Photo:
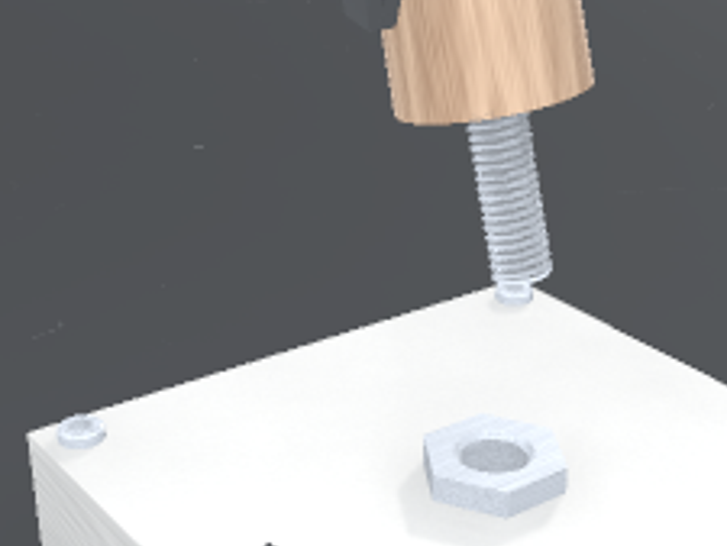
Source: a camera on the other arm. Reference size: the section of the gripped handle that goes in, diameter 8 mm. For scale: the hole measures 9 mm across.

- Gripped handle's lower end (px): (522, 275)
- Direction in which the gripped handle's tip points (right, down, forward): [0.17, 0.92, 0.35]

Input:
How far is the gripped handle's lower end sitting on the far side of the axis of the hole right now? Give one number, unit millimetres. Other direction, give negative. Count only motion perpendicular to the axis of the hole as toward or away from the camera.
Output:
5.5

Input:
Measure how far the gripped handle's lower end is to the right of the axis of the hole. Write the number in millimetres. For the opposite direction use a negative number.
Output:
2.6

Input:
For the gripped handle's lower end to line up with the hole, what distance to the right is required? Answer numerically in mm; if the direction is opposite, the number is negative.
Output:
-2.6
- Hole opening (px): (494, 451)
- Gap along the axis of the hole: 23.0 mm

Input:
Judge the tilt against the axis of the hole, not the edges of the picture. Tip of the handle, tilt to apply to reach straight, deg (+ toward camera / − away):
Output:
-4.9°

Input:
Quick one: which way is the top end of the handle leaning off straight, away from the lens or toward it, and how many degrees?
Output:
Away from the lens, 4.9°

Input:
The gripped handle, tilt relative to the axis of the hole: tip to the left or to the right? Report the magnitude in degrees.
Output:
11.6° right
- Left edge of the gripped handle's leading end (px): (493, 279)
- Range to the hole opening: 18.4 cm
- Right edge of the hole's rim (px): (528, 452)
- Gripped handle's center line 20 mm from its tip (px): (497, 122)
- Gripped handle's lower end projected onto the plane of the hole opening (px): (514, 431)
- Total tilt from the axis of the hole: 12.6°
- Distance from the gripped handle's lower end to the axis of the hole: 6.1 mm
